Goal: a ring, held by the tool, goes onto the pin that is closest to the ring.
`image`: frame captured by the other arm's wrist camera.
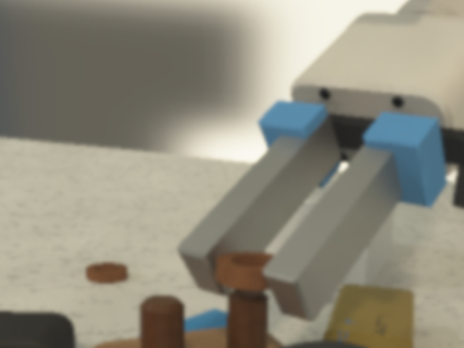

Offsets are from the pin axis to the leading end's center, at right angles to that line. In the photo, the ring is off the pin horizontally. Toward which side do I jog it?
The left side
